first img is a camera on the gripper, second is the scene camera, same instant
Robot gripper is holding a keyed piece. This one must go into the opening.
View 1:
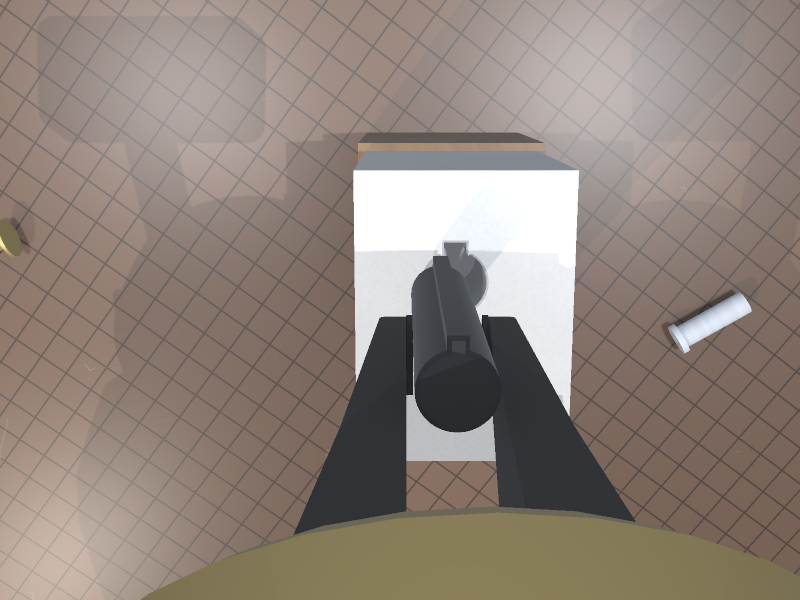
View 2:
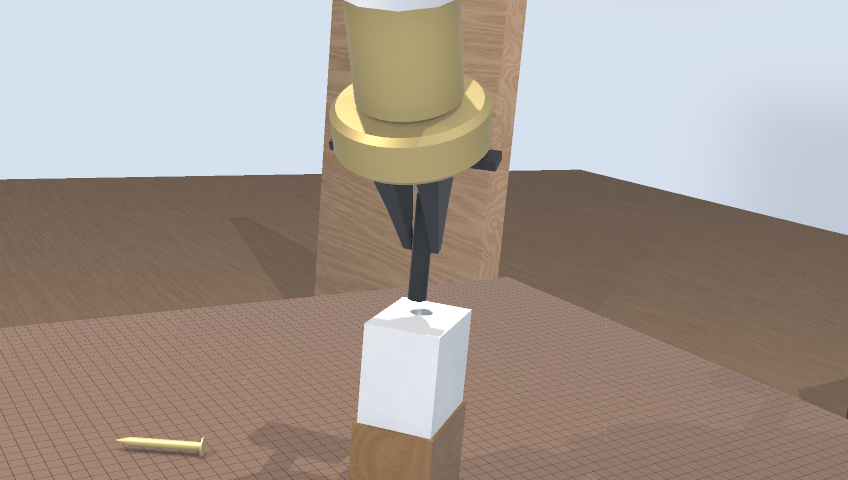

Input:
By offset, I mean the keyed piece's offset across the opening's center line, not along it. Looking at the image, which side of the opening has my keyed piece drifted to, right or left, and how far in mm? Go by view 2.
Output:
Left, 3.2 mm
